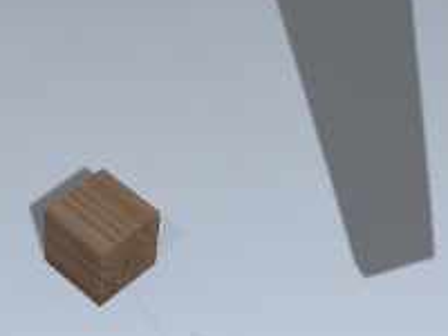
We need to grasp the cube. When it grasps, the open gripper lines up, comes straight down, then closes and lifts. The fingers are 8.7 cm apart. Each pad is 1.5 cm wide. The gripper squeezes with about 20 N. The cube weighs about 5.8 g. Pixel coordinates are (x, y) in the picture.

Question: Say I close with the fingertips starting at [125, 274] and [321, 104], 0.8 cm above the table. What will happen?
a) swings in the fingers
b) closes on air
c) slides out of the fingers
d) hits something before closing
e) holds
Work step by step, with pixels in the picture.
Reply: Way in: a finger hits the cube at [102, 239].
Answer: d
